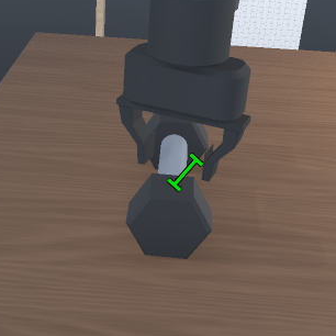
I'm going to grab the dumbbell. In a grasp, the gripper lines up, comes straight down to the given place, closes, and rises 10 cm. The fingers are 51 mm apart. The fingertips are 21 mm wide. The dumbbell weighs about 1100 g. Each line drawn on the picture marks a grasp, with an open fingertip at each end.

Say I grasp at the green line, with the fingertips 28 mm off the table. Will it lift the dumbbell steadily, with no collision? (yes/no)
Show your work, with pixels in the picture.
Open fingertips: (174, 184) and (196, 159)
Way in: a finger hits the dumbbell at (172, 172).
Answer: no
